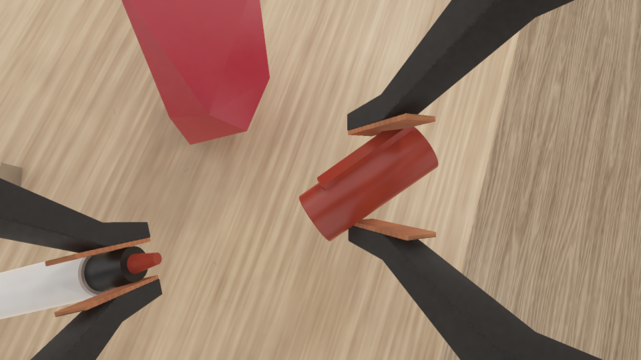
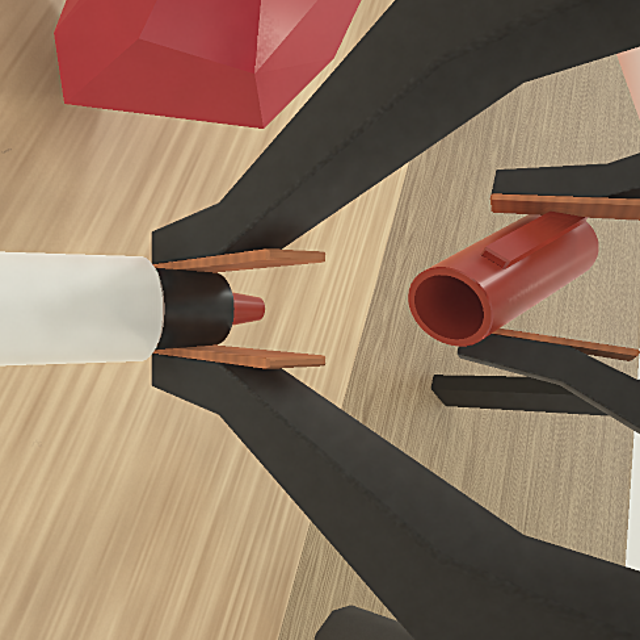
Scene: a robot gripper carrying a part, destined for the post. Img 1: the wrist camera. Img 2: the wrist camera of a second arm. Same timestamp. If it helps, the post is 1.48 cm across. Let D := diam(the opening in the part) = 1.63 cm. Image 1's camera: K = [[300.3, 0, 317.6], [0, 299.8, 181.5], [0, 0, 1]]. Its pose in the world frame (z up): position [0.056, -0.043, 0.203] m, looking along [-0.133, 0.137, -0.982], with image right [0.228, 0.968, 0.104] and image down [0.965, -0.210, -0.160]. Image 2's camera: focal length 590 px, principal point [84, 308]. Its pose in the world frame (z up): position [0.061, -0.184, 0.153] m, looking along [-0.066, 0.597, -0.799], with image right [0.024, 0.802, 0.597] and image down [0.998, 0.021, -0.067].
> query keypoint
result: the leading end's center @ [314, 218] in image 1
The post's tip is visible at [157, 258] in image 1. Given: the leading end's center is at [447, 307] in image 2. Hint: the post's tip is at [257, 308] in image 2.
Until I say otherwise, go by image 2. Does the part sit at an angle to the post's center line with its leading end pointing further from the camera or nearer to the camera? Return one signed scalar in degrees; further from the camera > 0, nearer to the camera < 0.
-5
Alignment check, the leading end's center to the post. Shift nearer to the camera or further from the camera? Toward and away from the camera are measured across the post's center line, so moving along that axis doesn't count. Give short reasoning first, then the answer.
Image 2: leading end at [447, 307], post at [257, 308]
Image 1: leading end at [314, 218], post at [157, 258]
Let g be the gap along the axis, d the offset away from image 2's camera, and s the offset downward in image 2
s ≈ -0.3 mm
In image 2 it looks 42.9 mm out along the axis: 0.81 g - 0.59 d = 42.9
In image 1 it looks 51.3 mm out along the axis: 0.78 g + 0.63 d + 0.04 s = 51.3
Solving: g = 59.0 mm, d = 8.3 mm
Answer: nearer
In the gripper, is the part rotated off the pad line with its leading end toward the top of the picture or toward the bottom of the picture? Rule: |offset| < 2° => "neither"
down
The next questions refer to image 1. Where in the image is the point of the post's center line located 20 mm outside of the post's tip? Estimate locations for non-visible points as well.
[206, 246]
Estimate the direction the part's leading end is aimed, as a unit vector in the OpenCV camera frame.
[-0.82, 0.58, 0.04]
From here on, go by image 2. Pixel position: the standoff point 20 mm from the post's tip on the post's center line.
[342, 308]
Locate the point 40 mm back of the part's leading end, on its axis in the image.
[539, 252]
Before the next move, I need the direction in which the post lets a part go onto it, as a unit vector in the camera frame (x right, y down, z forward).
[-0.94, 0.00, -0.34]
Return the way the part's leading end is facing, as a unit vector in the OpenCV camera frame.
[-0.85, 0.36, -0.39]
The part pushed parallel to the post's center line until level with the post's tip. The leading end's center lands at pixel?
[232, 307]
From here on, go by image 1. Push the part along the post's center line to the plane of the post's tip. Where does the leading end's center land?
[172, 252]
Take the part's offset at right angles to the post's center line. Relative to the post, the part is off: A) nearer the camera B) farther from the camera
B
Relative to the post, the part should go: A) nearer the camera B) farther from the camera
A
